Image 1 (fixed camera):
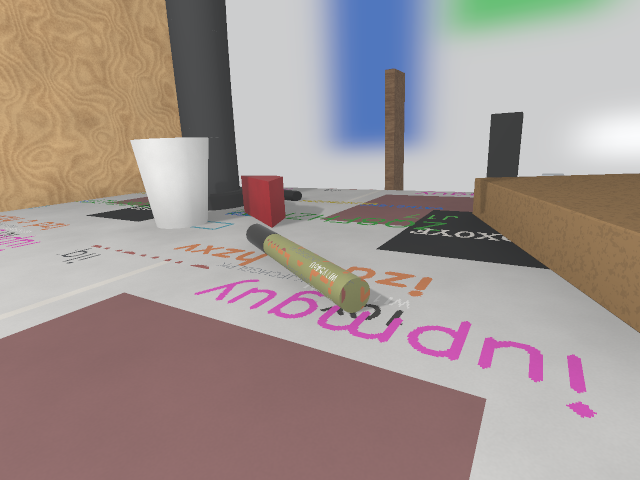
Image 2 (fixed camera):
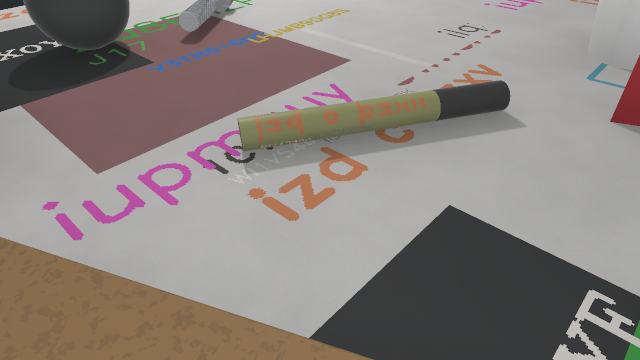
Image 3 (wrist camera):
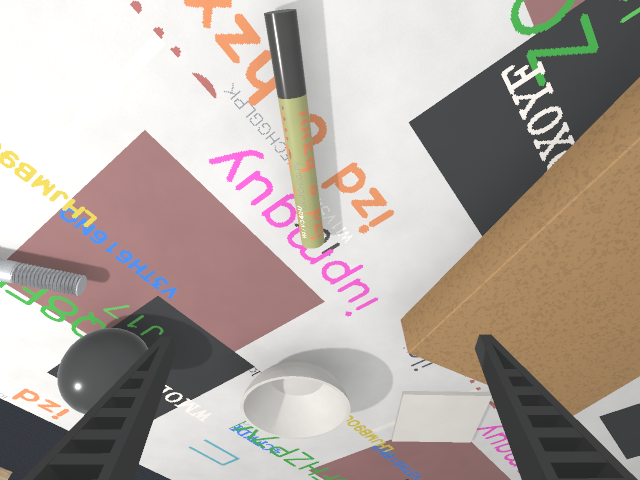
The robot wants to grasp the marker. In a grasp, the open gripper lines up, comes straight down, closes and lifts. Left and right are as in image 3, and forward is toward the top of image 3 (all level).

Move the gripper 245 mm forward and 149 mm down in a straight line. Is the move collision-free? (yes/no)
no
